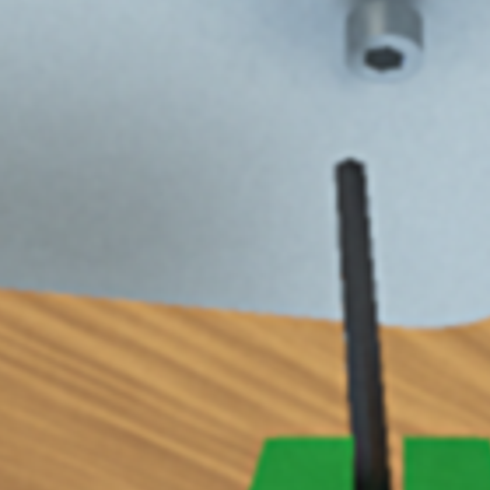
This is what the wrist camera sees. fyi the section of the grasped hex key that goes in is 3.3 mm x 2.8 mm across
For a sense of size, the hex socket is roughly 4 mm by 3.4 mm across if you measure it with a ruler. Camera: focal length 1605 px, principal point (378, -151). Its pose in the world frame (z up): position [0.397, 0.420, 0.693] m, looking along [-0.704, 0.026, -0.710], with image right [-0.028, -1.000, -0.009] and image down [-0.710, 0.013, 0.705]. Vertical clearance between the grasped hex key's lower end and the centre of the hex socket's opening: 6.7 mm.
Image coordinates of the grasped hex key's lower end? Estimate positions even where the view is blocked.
(349, 169)

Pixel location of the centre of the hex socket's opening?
(384, 59)

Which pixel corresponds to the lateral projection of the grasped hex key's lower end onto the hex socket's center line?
(383, 120)

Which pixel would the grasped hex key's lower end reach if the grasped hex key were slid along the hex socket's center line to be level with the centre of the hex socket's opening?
(351, 109)

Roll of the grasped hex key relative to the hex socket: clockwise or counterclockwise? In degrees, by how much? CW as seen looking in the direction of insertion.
Can't tell exactly from this view: somewhere between 6 deg counterclockwise and 42 deg counterclockwise. A closer look or another angle would help.

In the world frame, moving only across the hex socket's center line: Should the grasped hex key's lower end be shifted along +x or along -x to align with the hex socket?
+x

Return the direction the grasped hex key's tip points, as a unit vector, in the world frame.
[-0.27, 0.08, -0.96]

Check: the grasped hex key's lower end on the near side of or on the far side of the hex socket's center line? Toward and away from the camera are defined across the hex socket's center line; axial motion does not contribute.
Far side

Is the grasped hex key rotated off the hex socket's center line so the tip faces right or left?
Left

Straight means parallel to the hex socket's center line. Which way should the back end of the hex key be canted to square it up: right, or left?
It should be canted left.

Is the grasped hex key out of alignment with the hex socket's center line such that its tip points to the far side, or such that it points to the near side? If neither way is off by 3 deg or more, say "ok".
Far side

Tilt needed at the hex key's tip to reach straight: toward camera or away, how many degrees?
Toward, 16°

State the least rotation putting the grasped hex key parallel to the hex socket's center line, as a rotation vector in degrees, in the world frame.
[-5, -16, 0]

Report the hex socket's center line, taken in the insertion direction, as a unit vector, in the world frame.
[0.00, 0.00, -1.00]
